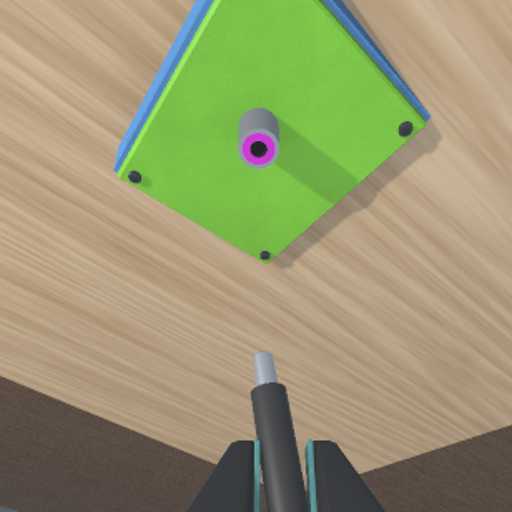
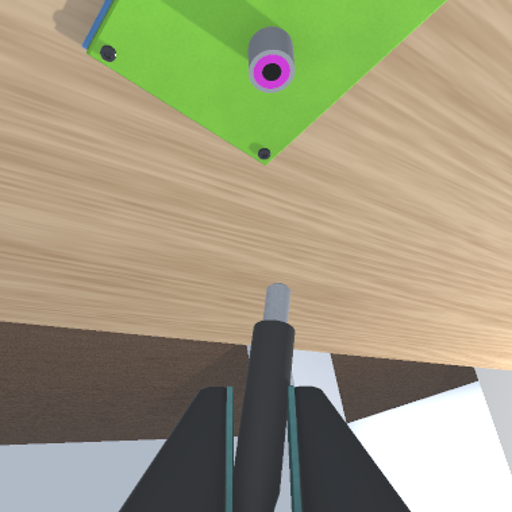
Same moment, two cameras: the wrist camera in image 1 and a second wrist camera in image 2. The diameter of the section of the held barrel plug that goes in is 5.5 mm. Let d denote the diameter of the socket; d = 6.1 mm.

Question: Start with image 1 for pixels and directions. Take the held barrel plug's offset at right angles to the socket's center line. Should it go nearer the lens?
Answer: Yes
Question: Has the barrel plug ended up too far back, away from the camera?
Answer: Yes
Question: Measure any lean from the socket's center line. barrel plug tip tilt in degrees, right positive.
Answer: -8.0
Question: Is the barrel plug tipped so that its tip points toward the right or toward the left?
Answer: Its tip points toward the left.
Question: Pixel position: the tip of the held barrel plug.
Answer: [262, 355]
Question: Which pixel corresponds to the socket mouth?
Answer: [258, 149]
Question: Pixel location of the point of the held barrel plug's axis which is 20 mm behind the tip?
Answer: [273, 424]
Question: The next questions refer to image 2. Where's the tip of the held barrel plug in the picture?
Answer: [279, 287]
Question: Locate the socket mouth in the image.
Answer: [271, 72]
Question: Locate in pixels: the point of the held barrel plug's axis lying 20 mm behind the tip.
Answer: [269, 367]
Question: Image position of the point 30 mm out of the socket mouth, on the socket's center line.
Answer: [275, 137]
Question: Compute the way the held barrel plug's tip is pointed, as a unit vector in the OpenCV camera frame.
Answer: [0.14, -0.88, 0.46]
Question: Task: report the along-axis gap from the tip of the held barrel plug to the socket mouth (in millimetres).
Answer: 82.7
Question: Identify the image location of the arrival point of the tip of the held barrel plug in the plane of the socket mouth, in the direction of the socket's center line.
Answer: [267, 63]
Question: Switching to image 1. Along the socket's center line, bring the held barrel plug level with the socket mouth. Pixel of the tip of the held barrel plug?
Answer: [262, 157]
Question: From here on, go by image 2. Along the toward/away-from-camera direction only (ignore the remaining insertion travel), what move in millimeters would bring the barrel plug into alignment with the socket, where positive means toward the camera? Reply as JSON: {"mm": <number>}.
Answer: {"mm": -3.0}
